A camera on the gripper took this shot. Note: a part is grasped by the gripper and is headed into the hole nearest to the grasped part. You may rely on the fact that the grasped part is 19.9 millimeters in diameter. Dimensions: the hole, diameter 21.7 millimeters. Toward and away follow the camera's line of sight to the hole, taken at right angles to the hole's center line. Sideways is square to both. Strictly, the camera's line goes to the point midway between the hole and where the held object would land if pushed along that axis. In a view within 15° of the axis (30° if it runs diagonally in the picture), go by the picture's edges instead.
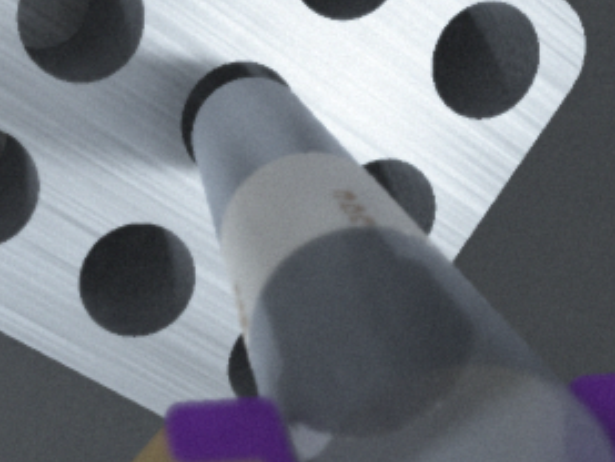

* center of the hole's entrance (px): (240, 122)
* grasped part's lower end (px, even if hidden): (251, 136)
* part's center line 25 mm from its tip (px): (269, 169)
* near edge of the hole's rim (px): (189, 92)
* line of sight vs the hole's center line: 20°
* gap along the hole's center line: 12.5 mm
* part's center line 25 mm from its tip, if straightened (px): (304, 167)
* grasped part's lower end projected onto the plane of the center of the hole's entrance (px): (229, 123)
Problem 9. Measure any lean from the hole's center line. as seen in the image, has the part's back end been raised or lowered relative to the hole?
it's been lowered.
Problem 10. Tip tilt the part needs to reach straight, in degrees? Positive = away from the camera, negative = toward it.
-10°
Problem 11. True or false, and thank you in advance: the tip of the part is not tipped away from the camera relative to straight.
False
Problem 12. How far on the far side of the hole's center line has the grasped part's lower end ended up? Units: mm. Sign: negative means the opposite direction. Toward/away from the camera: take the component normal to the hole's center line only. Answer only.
-1.7
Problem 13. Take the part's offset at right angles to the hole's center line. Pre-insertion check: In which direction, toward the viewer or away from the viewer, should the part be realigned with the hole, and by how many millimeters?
Away from the viewer, 1.7 mm
